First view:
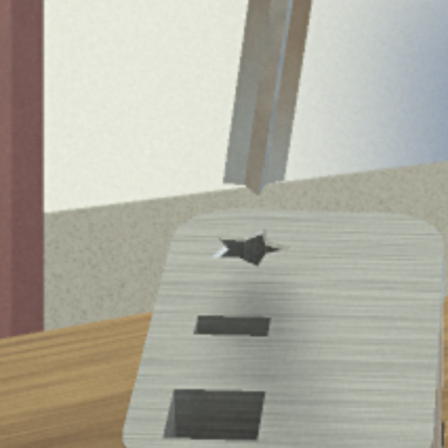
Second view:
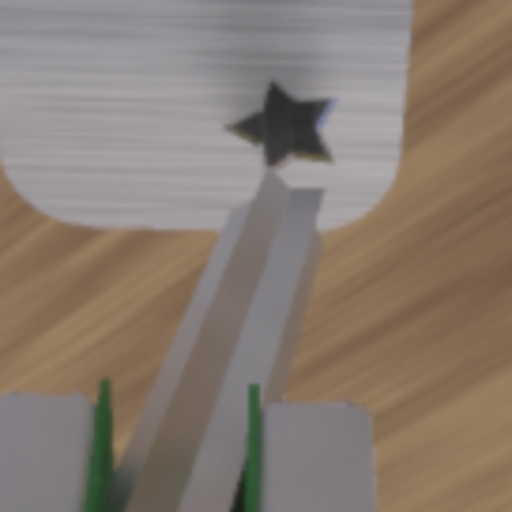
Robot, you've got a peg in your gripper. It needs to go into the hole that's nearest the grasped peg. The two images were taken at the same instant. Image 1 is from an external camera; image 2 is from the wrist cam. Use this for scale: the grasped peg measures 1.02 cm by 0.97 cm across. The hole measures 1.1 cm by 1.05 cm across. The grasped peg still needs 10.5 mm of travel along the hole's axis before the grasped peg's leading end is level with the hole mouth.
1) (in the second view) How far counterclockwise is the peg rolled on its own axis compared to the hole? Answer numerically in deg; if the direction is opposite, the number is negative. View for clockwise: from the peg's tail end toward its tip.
+2
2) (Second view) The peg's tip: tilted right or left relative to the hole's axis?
Right
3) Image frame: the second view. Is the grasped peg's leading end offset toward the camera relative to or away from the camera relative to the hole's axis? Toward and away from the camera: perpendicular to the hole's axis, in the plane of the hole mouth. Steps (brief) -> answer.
The second view: tip at (282, 213), hole at (285, 129)
The first view: tip at (251, 176), hole at (248, 246)
Let g be the gap along the axis, d the offset away from the second view's camera, and s the offset to the right in the second view
s ≈ -0.5 mm
In the second view it looks 8.6 mm out along the axis: 0.46 g + 0.89 d = 8.6
In the first view it looks 11.2 mm out along the axis: 0.88 g + 0.47 d + 0.02 s = 11.2
Solving: g = 10.5 mm, d = 4.3 mm
Answer: Away
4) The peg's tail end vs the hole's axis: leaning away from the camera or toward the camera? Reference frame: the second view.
Toward
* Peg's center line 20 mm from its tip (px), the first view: (266, 71)
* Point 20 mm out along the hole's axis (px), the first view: (245, 133)
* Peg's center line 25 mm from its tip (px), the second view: (243, 323)
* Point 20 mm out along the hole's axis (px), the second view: (288, 225)
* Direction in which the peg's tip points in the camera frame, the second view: [0.17, -0.32, 0.93]
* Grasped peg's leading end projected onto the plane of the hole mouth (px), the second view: (281, 164)
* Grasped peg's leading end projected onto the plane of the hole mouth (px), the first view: (252, 234)
